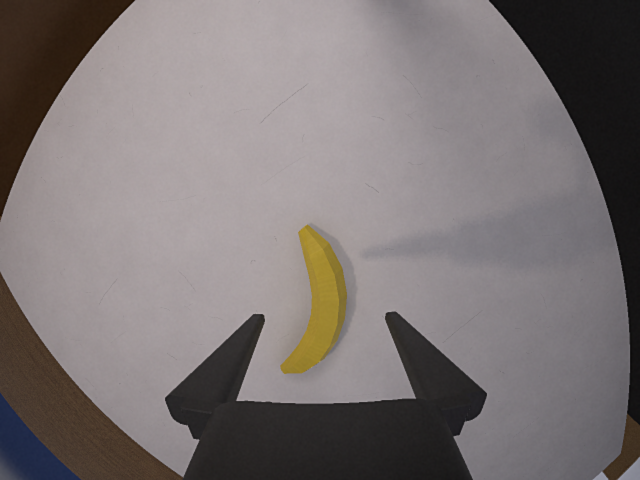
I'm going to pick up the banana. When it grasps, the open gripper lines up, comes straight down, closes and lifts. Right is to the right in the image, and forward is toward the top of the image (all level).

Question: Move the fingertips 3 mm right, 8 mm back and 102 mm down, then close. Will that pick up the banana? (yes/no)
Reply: yes
